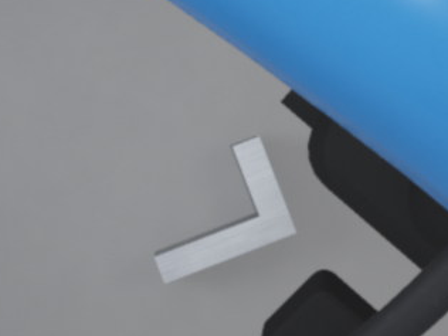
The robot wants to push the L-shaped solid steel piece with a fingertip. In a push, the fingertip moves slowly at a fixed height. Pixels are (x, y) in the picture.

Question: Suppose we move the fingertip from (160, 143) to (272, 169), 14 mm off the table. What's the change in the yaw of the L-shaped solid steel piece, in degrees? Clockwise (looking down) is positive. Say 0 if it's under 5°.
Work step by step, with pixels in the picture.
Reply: In the picture, it goes mostly right.
The center of mass is at (235, 219).
The push's line passes above the center of mass.
Pushing right, above the center of mass, turns it clockwise.
Answer: 30
